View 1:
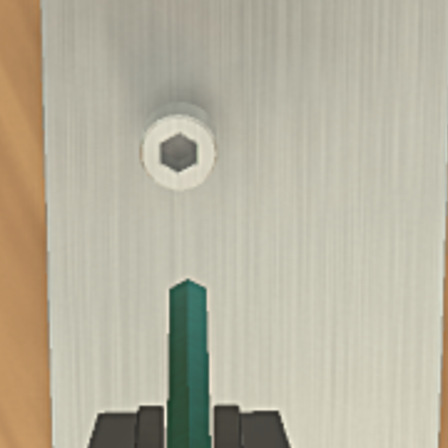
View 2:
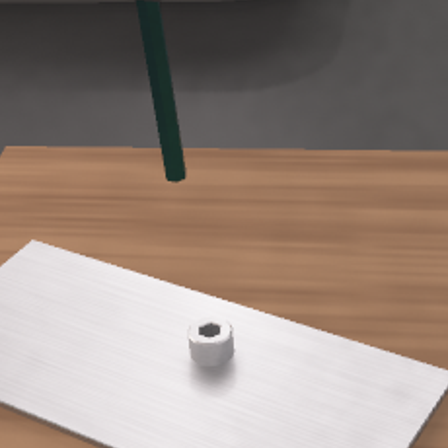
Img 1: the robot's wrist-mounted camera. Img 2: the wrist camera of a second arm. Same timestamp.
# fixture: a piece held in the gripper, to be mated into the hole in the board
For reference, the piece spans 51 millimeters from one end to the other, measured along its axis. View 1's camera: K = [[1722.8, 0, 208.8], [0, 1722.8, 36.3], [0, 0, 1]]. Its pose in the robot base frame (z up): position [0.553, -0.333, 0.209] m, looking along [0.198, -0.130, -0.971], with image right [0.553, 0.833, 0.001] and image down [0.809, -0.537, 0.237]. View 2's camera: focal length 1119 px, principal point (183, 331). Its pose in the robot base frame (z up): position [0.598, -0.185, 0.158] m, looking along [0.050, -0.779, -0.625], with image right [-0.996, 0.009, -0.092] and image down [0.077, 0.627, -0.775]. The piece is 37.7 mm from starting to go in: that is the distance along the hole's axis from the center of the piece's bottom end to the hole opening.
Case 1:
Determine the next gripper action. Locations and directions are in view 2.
Swing the piece's tail end 3° to the right, pivoting on its tip. Shift the piece 4 mm to the right and 1 mm toward the viewer. Then push it straight in.
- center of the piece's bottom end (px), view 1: (188, 297)
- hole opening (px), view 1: (178, 153)
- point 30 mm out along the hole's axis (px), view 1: (174, 240)
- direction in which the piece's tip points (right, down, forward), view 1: [-0.01, -0.28, 0.96]
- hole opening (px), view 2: (209, 329)
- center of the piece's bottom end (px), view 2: (176, 177)
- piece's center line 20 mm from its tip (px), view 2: (160, 82)
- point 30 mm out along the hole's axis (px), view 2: (198, 211)
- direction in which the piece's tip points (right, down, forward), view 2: [0.14, 0.78, 0.61]
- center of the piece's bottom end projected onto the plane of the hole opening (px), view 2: (193, 329)
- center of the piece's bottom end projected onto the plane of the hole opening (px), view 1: (191, 178)
